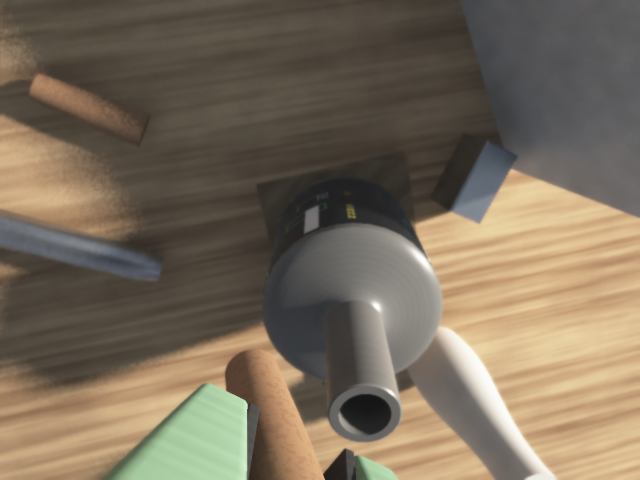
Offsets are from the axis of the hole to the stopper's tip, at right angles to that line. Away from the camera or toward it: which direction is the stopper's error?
Toward the camera.
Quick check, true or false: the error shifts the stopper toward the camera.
True
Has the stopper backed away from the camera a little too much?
No
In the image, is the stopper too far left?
Yes
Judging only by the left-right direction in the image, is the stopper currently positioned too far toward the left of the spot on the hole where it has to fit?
Yes
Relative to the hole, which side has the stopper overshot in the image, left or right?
Left
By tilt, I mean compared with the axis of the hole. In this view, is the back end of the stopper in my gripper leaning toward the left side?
No
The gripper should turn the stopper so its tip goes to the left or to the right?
So the tip goes to the right.
